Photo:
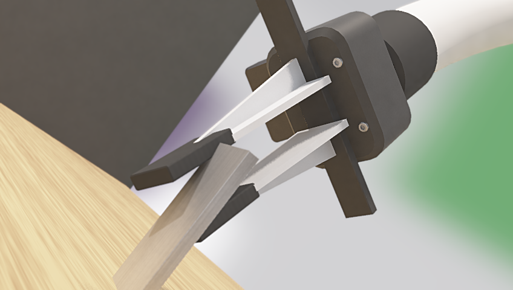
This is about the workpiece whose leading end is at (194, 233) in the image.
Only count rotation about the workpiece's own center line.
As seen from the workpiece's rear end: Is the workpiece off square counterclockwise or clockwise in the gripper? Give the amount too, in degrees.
27 deg clockwise
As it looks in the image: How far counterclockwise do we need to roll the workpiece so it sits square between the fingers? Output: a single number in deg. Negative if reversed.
-27
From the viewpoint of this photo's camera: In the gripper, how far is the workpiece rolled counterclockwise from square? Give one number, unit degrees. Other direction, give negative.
27
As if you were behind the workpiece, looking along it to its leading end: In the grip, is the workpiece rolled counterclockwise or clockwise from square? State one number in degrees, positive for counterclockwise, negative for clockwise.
-27
